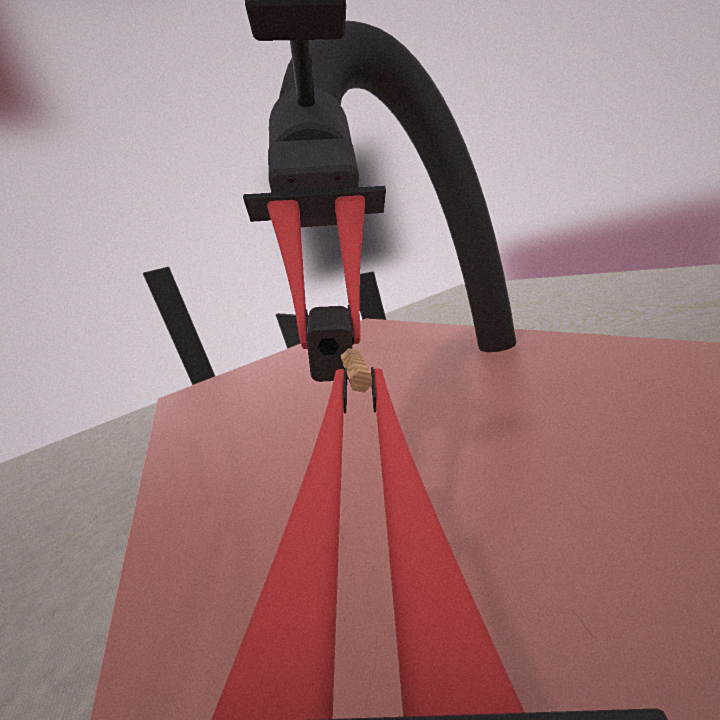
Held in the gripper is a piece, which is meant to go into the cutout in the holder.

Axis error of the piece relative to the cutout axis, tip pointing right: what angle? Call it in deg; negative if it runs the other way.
-6

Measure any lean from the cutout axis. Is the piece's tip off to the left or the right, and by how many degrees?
The left, 6°

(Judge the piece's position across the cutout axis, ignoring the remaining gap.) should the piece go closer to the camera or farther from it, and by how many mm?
closer to the camera, 7 mm

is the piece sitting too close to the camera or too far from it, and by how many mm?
too far from the camera, 7 mm

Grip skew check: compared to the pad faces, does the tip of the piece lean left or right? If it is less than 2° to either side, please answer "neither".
Left

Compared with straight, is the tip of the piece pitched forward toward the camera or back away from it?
The tip is pitched back away from the camera.

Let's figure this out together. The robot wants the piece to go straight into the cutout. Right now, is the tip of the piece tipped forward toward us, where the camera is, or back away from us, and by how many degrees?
Back away from us, 9 degrees.

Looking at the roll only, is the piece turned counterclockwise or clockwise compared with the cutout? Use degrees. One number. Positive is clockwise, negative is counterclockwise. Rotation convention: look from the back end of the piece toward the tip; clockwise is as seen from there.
19

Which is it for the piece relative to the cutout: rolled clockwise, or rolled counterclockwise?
Clockwise
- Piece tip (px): (351, 357)
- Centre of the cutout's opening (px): (328, 346)
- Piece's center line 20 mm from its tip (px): (357, 372)
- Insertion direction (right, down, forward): [-0.08, -0.51, 0.86]
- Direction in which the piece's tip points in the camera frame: [-0.19, -0.36, 0.91]
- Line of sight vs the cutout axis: 30°
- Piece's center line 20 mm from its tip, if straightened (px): (353, 378)
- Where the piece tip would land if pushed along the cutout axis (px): (350, 356)
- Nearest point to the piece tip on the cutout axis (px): (328, 347)
